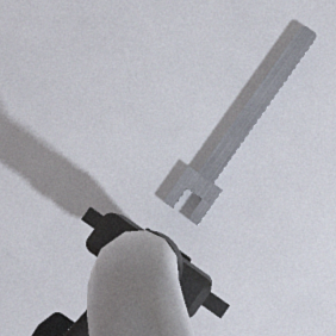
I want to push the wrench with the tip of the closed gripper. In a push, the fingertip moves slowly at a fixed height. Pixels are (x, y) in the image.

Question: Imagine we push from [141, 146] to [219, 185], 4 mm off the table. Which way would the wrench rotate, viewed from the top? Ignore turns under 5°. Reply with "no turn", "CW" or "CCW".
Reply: CCW
